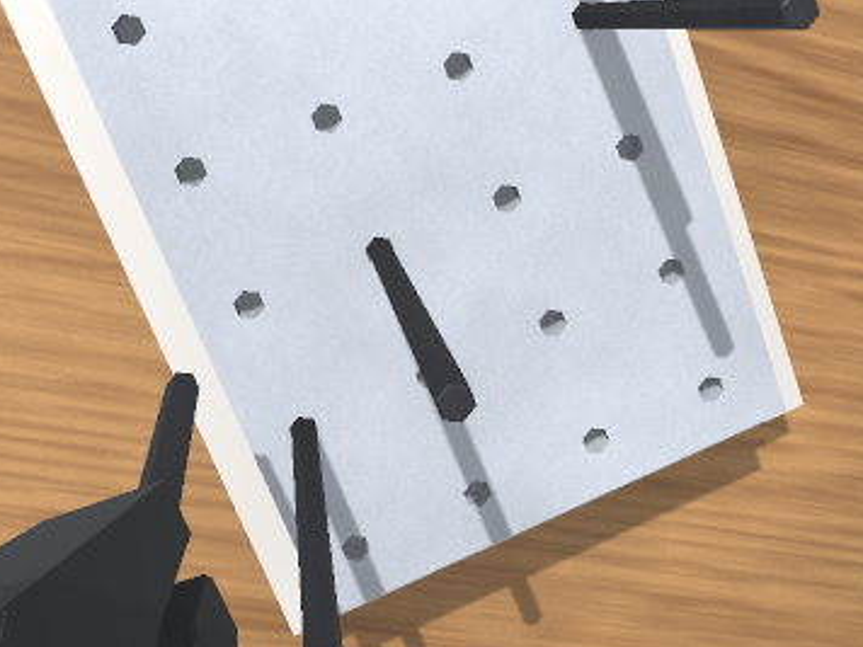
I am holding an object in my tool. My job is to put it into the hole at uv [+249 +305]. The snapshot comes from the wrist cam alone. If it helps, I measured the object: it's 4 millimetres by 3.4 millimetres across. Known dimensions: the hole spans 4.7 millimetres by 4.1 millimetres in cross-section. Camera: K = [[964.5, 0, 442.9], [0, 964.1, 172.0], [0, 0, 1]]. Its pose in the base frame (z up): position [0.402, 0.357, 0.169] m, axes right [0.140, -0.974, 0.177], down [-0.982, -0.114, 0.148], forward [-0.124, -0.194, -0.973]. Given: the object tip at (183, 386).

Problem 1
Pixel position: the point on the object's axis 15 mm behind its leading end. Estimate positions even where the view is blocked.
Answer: (173, 430)

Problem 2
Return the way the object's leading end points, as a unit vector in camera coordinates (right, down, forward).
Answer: [-0.19, -0.10, 0.98]

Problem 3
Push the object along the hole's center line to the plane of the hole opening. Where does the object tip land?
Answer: (197, 323)

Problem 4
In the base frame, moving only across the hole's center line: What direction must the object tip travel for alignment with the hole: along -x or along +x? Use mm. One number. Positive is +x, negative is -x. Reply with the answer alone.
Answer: 3.5

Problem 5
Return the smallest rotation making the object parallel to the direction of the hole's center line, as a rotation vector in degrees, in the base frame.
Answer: [-1, -3, 0]

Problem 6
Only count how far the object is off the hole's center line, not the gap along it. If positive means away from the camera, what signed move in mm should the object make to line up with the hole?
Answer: -3.7 mm

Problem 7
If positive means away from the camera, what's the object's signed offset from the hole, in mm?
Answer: +3.7 mm

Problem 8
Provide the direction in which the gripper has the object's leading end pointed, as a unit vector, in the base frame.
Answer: [-0.05, 0.01, -1.00]

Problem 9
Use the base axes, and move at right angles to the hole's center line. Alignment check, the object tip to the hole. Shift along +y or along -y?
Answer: -y

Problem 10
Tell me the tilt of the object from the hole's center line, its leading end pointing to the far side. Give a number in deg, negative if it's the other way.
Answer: 3

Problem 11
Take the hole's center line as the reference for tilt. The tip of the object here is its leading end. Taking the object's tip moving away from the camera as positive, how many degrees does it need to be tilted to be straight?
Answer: -3°

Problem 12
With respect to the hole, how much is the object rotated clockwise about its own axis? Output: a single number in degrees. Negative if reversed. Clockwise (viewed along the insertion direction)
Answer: 0
